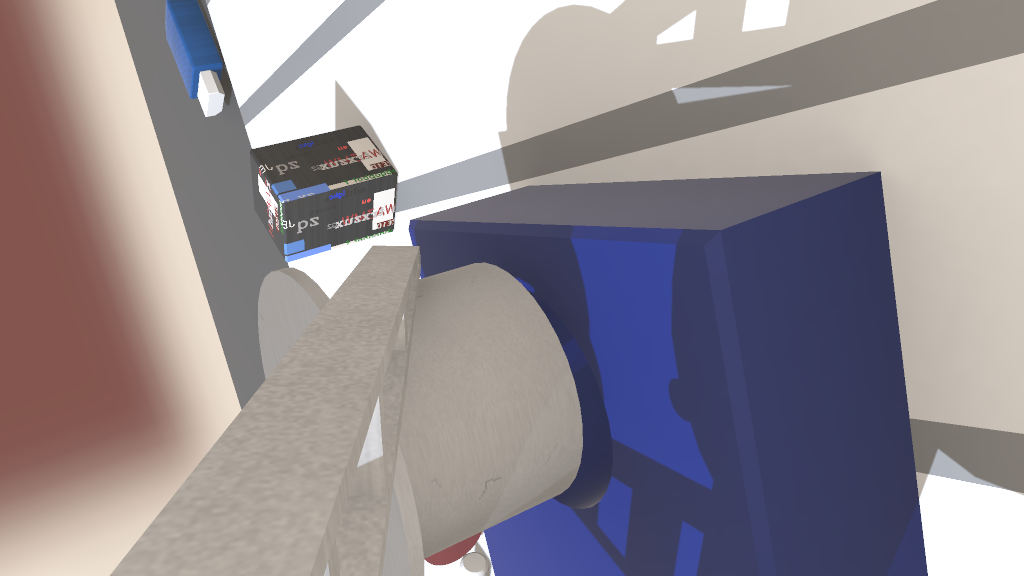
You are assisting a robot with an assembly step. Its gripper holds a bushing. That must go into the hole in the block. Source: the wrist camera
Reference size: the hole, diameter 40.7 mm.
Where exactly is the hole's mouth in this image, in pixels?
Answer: (536, 396)

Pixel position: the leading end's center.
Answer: (508, 380)

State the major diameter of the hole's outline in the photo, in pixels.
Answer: 240 px

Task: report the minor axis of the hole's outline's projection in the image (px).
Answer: 109 px

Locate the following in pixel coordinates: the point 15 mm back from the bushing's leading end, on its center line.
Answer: (427, 410)

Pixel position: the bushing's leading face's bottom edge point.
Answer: (553, 495)

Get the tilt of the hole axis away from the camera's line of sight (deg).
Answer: 63 degrees

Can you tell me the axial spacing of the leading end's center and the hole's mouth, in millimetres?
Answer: 5.6 mm

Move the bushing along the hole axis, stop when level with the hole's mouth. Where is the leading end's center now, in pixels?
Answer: (535, 368)

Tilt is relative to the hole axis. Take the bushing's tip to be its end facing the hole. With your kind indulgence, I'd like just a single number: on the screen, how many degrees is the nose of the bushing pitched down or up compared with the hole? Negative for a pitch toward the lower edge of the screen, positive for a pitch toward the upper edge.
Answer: -2°

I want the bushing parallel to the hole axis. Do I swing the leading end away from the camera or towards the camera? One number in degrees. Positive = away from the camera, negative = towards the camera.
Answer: -1

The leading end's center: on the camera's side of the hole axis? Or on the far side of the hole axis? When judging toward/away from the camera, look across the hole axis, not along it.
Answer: camera's side

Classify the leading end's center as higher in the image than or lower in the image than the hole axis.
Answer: higher

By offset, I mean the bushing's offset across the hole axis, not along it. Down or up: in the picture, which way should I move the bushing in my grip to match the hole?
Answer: down
